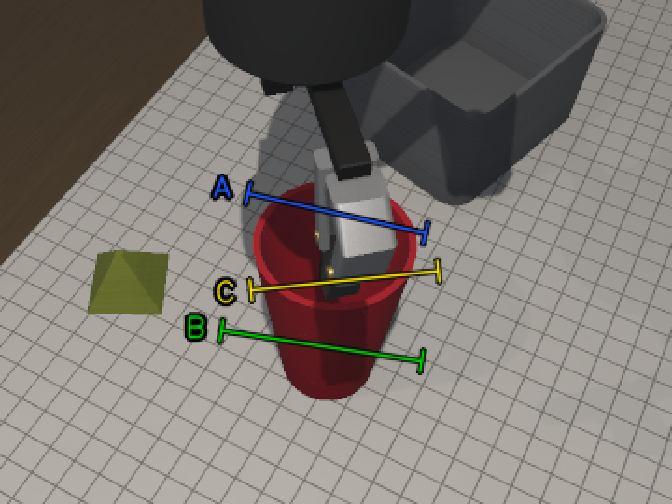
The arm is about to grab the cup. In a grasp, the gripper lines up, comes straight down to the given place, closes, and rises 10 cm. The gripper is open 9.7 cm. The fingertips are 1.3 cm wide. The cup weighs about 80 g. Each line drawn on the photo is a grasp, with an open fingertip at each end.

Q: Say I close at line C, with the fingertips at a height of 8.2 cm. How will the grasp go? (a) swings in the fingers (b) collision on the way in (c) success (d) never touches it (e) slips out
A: c
